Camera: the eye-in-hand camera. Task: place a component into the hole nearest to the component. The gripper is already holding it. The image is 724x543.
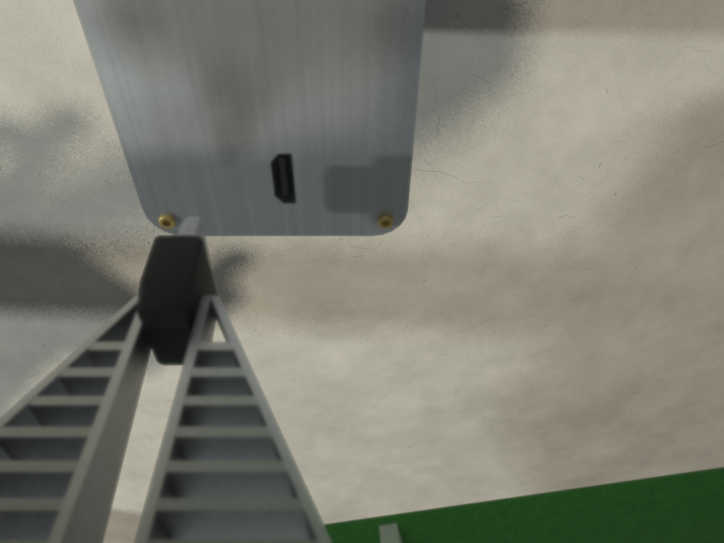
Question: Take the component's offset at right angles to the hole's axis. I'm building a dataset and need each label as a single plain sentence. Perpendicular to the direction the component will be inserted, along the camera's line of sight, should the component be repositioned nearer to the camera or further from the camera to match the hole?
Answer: It should be repositioned nearer to the camera.

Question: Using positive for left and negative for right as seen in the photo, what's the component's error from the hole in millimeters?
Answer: +16.4 mm

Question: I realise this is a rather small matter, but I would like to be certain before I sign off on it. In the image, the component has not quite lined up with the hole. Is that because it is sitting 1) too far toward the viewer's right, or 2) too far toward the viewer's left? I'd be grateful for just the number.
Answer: 2
